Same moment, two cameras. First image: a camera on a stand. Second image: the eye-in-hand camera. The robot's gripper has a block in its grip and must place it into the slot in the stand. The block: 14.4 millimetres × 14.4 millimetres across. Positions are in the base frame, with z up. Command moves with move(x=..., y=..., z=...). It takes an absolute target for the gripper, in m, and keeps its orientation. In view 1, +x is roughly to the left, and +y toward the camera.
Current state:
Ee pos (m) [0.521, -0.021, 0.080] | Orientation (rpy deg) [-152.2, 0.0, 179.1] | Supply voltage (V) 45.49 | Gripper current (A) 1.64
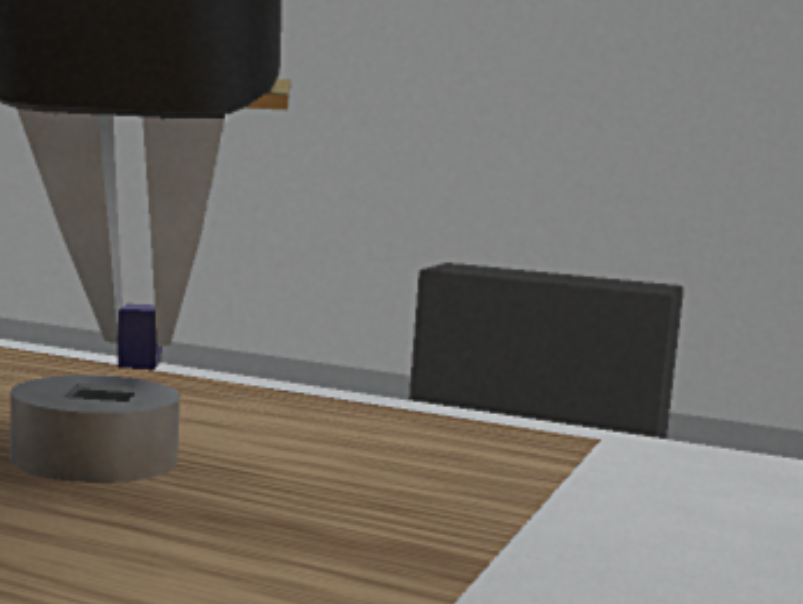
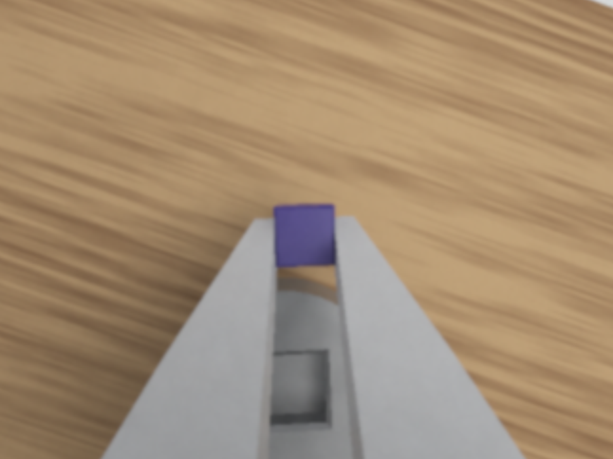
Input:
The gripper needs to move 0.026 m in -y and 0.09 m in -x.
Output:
move(x=0.431, y=-0.047, z=0.080)
